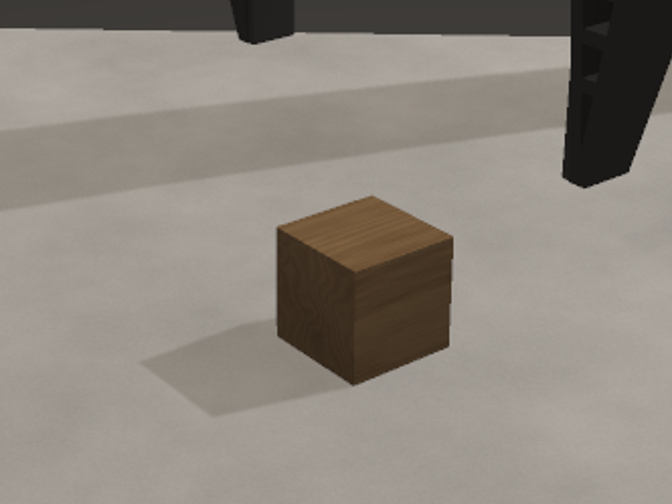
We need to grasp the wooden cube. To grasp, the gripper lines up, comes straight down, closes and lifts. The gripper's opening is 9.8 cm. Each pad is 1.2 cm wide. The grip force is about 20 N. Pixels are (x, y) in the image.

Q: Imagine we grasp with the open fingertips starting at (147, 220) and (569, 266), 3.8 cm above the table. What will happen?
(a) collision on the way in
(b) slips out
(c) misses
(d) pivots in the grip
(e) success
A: c
